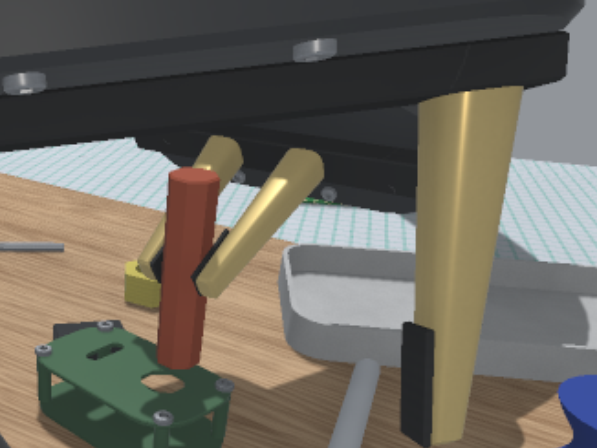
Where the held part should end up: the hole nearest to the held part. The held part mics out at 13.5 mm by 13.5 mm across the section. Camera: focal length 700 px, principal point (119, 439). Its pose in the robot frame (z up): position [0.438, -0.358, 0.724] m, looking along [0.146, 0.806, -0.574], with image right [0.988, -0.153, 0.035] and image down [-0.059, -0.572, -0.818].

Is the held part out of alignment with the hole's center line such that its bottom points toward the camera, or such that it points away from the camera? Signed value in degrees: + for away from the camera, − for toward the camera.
1
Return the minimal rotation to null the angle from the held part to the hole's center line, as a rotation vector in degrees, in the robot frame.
[-1, 1, 0]
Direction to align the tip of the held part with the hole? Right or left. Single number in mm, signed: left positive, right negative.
4
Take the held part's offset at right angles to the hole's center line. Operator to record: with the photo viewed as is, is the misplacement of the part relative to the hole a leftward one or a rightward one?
Rightward
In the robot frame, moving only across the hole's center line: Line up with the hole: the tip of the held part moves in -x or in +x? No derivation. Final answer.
-x
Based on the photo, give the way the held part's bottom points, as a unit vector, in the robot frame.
[0.01, 0.02, -1.00]
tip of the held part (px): (177, 359)
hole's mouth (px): (162, 381)
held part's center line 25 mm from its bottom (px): (184, 287)
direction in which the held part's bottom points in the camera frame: [-0.03, 0.80, 0.59]
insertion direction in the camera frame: [-0.04, 0.82, 0.57]
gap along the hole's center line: 9 mm
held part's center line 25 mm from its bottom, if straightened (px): (184, 286)
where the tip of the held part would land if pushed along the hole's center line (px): (175, 384)
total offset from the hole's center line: 4 mm
